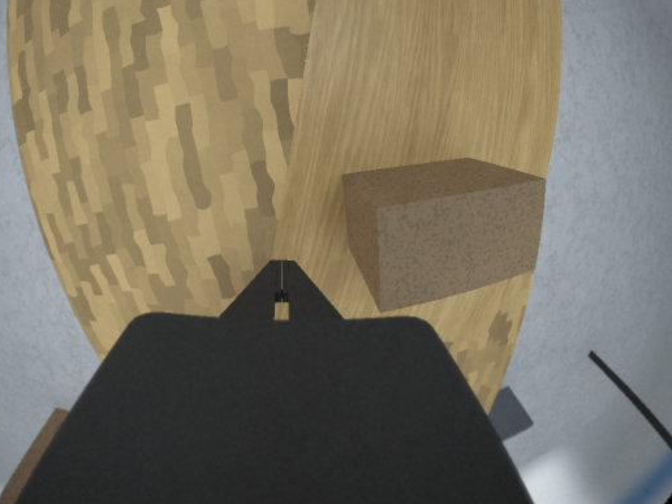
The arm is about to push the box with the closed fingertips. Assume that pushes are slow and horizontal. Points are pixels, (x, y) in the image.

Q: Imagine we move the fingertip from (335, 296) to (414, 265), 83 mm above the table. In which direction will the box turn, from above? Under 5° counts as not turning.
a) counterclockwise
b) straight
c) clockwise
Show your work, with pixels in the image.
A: In the image, it goes mostly right.
The center of mass is at (437, 219). Projected to the push's height, it's at (468, 240).
The push's line passes through the center of mass.
Pushing right, through the center of mass, slides it with almost no turn.
Answer: b
